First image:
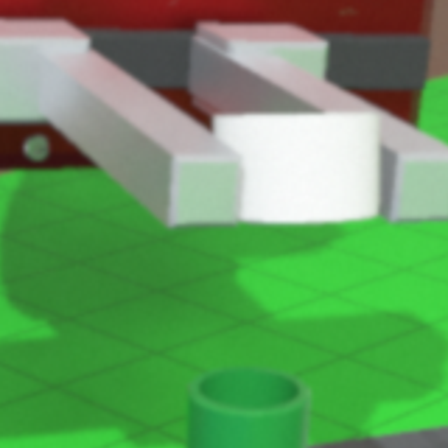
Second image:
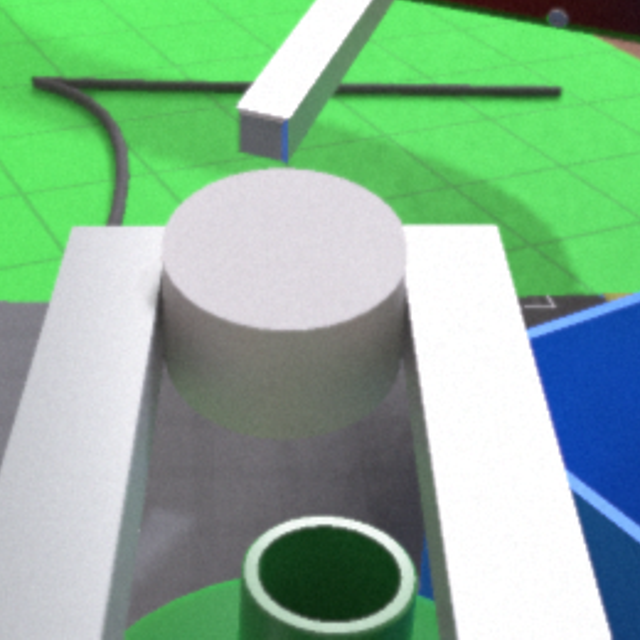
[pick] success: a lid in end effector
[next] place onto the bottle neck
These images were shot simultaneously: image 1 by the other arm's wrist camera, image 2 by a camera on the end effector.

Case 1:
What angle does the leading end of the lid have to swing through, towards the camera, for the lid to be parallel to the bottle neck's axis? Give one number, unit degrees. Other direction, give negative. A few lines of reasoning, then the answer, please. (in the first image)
If it were straight, the lid would be seen about 74° from end-on
It's seen about 86° from end-on
Its tail end leans 86 - 74 = 12° further from the camera, so its leading end points nearer to the camera
=> -12
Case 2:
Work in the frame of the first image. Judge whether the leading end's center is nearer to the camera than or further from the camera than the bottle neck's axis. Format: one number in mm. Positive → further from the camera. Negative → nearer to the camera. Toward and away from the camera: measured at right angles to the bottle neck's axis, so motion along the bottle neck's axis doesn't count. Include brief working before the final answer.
The first image: leading end at [296, 216], bottle neck at [249, 388]
The second image: leading end at [282, 351], bottle neck at [329, 571]
Let g be the gap along the axis, d the offset away from the first image's camera, and s the offset to the right in the first image
s ≈ 6.3 mm
In the first image it looks 26.7 mm out along the axis: 0.93 g + 0.38 d = 26.7
In the second image it looks 21.7 mm out along the axis: 0.77 g - 0.6 d + 0.19 s = 21.7
Solving: g = 28.0 mm, d = 1.8 mm
=> +1.8
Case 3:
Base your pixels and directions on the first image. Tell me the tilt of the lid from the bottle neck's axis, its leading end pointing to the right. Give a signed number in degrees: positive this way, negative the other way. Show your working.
Leading end at [296, 216]
10 mm back along its center line: [296, 149]
If it were straight, that would be at [300, 151]
The difference has a component of 3.4 px to the left
At about 6.57 px/mm, that's 3.4 / 6.57 = 0.5 mm
Its tail end leans asin(0.5 / 10) = 3° that way, so its leading end points to the right
=> +3
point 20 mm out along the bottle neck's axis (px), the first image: [253, 269]
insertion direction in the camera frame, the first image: [-0.03, 0.87, 0.49]
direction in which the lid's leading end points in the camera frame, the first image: [0.01, 0.96, 0.29]
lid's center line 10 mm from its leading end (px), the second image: [284, 280]
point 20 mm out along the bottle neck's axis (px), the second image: [340, 420]
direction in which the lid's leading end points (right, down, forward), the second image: [-0.02, 0.85, 0.52]
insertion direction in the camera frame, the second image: [-0.05, 0.94, 0.33]
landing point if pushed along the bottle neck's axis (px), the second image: [271, 566]
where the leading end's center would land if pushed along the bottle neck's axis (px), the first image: [287, 385]
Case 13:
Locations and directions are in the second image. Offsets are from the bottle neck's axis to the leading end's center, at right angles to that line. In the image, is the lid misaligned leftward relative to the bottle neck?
Yes
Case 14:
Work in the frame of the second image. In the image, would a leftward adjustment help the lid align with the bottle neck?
No
